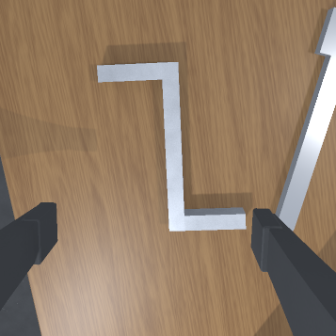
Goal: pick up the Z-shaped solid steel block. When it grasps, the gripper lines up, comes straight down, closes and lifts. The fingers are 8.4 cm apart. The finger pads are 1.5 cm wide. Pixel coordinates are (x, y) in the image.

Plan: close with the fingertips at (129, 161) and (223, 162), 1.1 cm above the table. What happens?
It's held firmly, and lifts cleanly.
